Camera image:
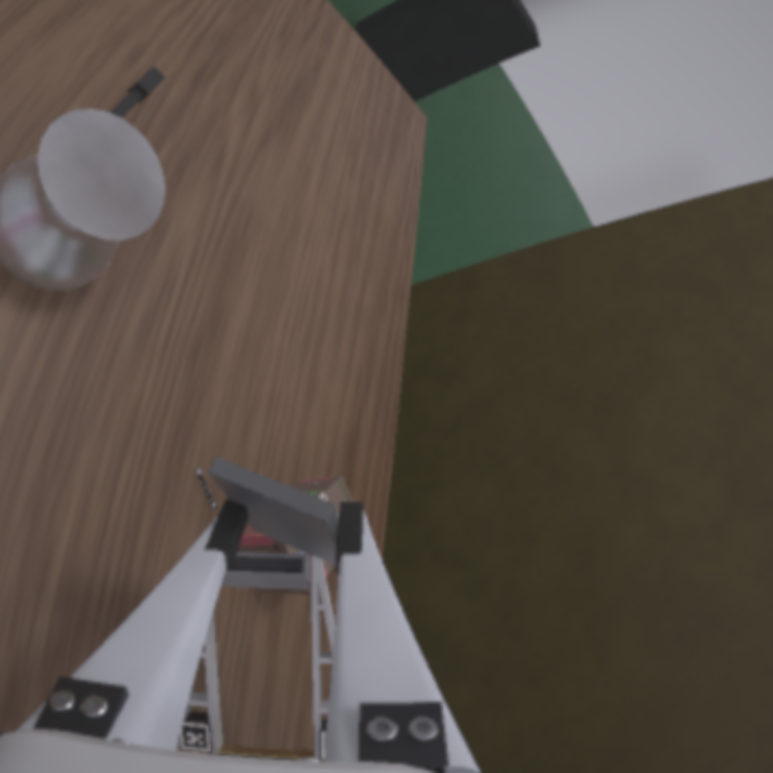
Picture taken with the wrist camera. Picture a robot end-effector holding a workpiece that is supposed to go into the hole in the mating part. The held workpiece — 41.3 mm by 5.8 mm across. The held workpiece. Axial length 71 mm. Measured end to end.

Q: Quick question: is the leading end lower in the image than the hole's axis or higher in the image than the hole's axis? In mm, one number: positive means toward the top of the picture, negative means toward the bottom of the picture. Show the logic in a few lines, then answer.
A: Leading end at (299, 543), hole at (253, 564)
Gap along the axis ≈ 4.7 mm
Pushed straight in, it lands at (300, 545)
Its miss has a component of 19.8 px toward the top of the picture
Scale that way ≈ 2.27 px/mm
Offset = 19.8 / 2.27 = 8.7 mm
Answer: 8.7
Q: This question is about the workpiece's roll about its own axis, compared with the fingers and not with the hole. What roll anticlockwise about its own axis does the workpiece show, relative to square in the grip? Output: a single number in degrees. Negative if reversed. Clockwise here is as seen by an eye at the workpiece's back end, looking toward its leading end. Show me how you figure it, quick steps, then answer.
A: Across its leading end, its midline runs from (296, 549) to (302, 536)
Square in the fingers, that would run from (299, 549) to (299, 536)
So it's rolled about 22° clockwise
Answer: -22
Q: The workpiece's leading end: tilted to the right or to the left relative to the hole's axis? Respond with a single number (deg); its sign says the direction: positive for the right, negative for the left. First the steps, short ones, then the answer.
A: Leading end at (299, 543)
50 mm back along its center line: (280, 507)
If it were straight, that would be at (282, 509)
The difference has a component of 2.5 px to the left
At about 2.9 px/mm, that's 2.5 / 2.9 = 0.9 mm
Its back end leans asin(0.9 / 50) = 1° that way, so its leading end points to the right
Answer: 1
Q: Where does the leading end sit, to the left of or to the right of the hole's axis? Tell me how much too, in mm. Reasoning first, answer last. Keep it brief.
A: Leading end at (299, 543), hole at (253, 564)
Gap along the axis ≈ 4.7 mm
Pushed straight in, it lands at (300, 545)
Its miss has a component of 46.0 px to the right
Scale that way ≈ 2.31 px/mm
Offset = 46.0 / 2.31 = 19.9 mm
Answer: 19.9 mm right
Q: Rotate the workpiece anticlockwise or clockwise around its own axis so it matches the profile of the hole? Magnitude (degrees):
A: 22° anticlockwise
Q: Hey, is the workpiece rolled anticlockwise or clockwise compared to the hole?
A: clockwise
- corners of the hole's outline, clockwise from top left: (206, 554), (302, 557), (302, 573), (205, 569)
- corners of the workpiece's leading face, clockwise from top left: (258, 518), (347, 555), (342, 567), (252, 530)
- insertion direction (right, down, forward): [0.00, 0.45, 0.89]
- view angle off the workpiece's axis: 16°
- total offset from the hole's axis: 21.7 mm
